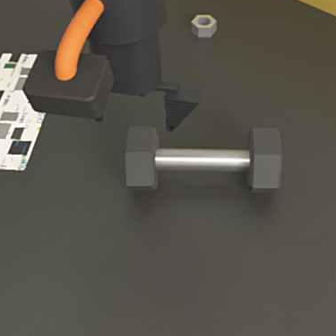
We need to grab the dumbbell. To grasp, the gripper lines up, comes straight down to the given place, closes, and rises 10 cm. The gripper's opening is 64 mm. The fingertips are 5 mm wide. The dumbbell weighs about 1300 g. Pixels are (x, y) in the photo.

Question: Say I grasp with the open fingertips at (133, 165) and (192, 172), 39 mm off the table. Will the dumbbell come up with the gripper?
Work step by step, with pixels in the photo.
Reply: Way in: a finger hits the dumbbell at (128, 150).
Answer: No.
